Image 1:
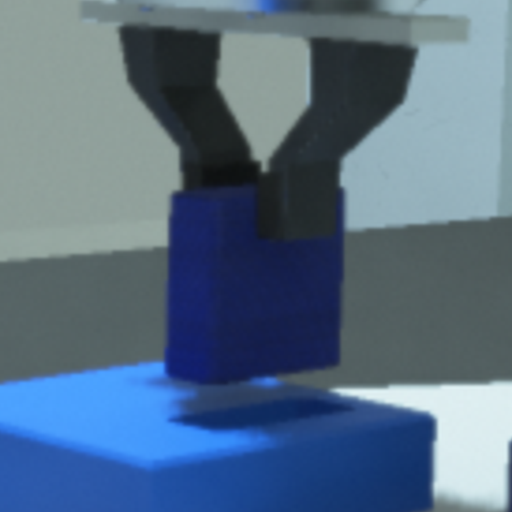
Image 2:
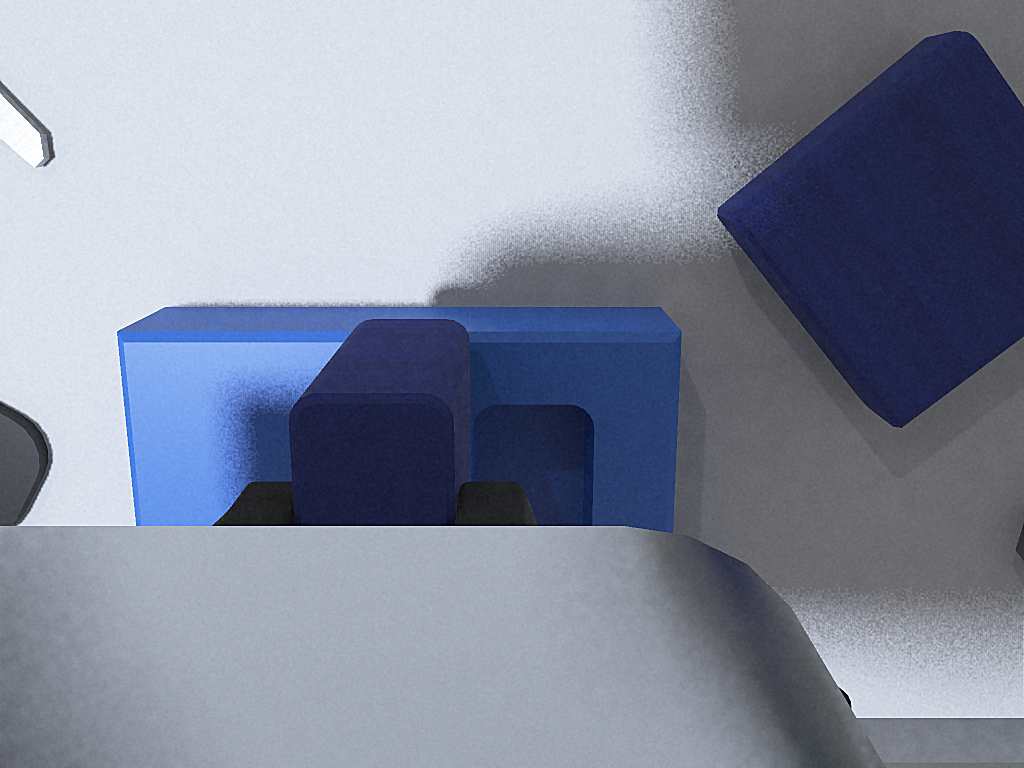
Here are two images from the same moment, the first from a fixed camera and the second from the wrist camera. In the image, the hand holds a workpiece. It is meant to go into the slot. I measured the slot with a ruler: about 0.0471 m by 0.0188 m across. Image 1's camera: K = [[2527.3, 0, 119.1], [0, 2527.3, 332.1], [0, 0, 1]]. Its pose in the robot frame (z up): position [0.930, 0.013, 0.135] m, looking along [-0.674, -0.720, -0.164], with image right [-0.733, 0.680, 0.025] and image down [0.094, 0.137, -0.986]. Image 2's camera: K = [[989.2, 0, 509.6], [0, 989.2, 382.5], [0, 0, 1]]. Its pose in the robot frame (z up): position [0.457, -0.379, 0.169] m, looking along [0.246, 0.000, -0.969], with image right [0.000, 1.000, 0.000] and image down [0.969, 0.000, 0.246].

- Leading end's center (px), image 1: (253,371)
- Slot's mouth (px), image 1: (262,413)
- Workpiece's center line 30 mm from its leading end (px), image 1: (257,245)
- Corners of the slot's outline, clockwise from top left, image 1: (159,419), (303,395), (362,408), (218,433)
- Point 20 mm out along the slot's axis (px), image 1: (265,326)
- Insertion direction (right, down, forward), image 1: [-0.02, 0.99, 0.16]
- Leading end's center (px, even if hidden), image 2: (414,467)
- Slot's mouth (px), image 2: (532,547)
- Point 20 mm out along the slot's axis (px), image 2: (535,605)
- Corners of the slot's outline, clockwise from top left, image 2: (472,404), (594,404), (588,679), (474,679)
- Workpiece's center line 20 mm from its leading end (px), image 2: (399,517)
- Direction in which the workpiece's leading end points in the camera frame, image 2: [0.00, -0.25, 0.97]
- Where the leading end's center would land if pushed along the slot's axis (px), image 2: (417,455)
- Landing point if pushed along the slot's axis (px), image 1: (252,394)
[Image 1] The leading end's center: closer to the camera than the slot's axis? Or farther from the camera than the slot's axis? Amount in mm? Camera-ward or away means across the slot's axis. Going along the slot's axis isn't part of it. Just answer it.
Farther, 23 mm
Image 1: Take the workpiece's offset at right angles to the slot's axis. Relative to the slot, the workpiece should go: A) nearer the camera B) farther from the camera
A
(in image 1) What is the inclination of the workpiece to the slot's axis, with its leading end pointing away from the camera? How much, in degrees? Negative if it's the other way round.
0.0
